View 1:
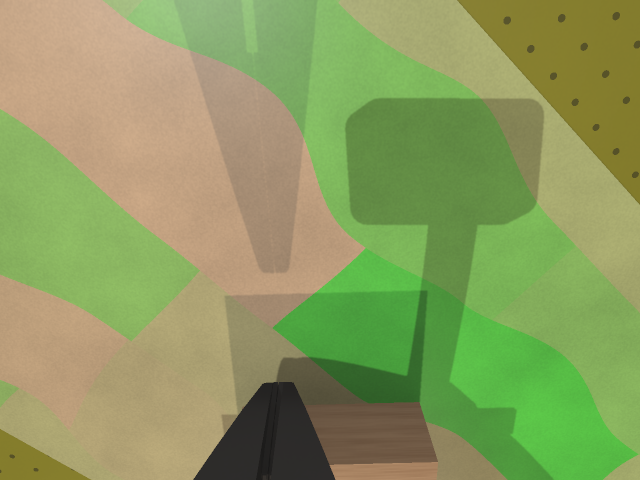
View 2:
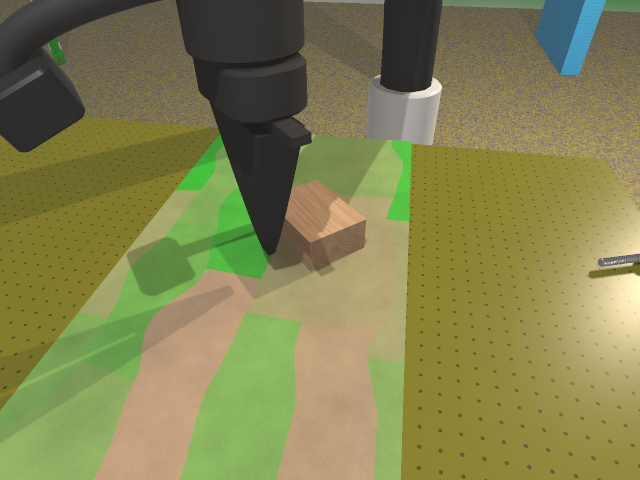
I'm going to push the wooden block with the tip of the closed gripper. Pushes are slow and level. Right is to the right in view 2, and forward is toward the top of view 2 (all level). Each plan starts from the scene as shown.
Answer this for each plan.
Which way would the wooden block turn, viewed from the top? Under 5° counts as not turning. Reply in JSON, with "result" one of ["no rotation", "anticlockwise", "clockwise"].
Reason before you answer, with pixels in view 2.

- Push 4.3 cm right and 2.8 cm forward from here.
Center of mass: (314, 222)
Path: (268, 251) to (330, 226)
Looking along the push, its line passes 1.6 cm right of the center of mass.
Pushing on the right turns it counterclockwise.
Answer: {"result": "anticlockwise"}

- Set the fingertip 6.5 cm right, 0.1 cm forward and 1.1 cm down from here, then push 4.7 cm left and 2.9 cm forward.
Center of mass: (314, 222)
Path: (362, 261) to (296, 236)
Looking along the push, its line passes 1.5 cm left of the center of mass.
Pushing on the left turns it clockwise.
Answer: {"result": "clockwise"}

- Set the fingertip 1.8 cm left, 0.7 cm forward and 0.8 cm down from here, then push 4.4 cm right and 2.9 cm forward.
Center of mass: (314, 222)
Path: (244, 254) to (307, 228)
Looking along the push, its line passes 0.1 cm right of the center of mass.
That leaves almost no lever to turn it.
Answer: {"result": "no rotation"}

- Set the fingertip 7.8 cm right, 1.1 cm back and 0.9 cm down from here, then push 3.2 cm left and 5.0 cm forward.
Center of mass: (314, 222)
Path: (383, 271) to (334, 227)
Looking along the push, its line passes 1.3 cm right of the center of mass.
Pushing on the right turns it counterclockwise.
Answer: {"result": "anticlockwise"}

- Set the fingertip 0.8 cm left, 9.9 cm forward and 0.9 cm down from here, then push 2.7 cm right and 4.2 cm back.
Center of mass: (314, 222)
Path: (271, 185) to (300, 212)
The line of the push goes through the center of mass.
That leaves almost no lever to turn it.
Answer: {"result": "no rotation"}
